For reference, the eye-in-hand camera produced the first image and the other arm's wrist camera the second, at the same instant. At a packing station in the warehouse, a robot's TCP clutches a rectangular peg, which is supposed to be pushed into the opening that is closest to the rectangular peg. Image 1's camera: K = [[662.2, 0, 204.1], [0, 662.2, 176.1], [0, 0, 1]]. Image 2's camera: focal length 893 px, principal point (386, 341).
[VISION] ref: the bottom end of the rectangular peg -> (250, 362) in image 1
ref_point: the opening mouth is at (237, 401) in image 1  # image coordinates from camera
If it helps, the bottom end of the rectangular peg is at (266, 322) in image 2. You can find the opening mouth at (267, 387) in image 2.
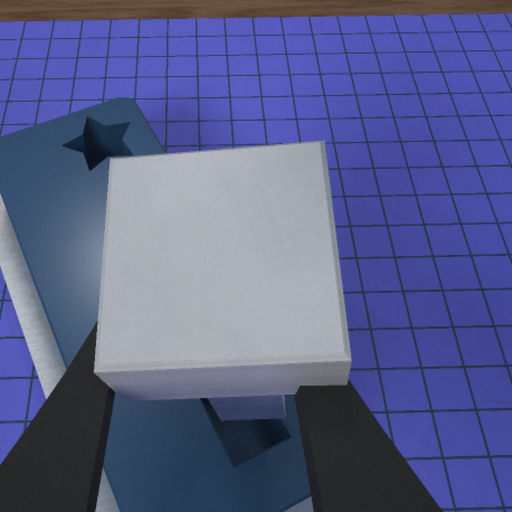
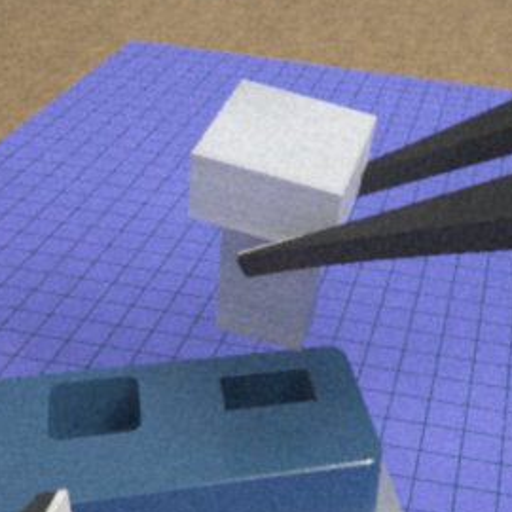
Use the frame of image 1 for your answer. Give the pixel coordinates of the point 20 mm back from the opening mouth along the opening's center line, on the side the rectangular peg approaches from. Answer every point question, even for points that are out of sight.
(240, 375)
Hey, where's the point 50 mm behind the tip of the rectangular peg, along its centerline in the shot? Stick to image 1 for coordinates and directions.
(231, 297)
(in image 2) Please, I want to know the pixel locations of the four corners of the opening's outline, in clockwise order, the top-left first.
(219, 376), (306, 366), (316, 399), (226, 409)
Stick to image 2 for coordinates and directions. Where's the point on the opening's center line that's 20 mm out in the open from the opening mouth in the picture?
(267, 341)
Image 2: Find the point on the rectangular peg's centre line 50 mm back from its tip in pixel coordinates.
(280, 204)
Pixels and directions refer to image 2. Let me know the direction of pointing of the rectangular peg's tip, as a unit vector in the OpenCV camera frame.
[-0.18, 0.69, 0.70]
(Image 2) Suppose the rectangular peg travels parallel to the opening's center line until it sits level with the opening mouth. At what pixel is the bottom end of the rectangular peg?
(266, 382)
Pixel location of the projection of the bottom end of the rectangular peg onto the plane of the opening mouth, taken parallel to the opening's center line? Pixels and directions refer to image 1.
(246, 397)
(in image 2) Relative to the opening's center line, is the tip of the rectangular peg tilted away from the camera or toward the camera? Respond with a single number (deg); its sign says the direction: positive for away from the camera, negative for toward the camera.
10
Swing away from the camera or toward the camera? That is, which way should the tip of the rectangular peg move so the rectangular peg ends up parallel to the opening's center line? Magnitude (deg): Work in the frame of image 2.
Toward, 10 deg
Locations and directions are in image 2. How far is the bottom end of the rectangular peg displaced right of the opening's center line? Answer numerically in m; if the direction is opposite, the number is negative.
-0.0005
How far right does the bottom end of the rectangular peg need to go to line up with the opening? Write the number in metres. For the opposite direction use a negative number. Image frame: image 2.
0.0005
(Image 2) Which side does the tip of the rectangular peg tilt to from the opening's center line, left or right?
Left
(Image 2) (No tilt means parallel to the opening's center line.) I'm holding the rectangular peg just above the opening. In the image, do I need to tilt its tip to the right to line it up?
Yes
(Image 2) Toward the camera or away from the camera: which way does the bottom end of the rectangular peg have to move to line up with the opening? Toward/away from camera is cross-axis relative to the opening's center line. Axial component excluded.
Toward
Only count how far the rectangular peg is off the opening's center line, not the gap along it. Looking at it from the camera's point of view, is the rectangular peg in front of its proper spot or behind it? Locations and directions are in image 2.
behind
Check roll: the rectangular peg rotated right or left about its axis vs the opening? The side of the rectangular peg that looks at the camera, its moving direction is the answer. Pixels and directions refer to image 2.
Left
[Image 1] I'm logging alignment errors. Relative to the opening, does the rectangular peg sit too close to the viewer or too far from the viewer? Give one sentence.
It sits too far from the viewer.
